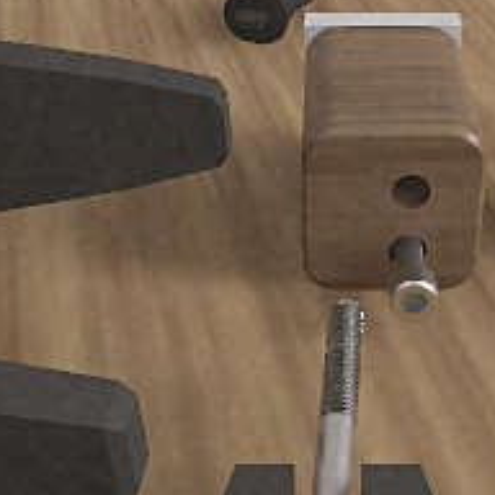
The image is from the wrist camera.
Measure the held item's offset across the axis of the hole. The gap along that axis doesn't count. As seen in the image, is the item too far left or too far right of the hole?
Too far left

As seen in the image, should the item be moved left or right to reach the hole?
Right

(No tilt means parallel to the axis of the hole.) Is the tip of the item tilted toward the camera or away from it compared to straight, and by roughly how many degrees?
Toward the camera, 10.2°

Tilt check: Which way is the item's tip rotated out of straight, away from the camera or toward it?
The tip is rotated 10.2° toward the camera.

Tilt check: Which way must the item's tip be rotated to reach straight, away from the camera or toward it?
The tip must be rotated 10.2° away from the camera.

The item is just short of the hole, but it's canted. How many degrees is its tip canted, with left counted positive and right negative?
-5.3°

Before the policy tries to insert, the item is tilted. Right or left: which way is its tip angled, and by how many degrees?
Right, 5.3 degrees

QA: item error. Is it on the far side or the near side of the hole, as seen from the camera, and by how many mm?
Far side, 2 mm

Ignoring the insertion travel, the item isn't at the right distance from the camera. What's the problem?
It's too far from the camera.
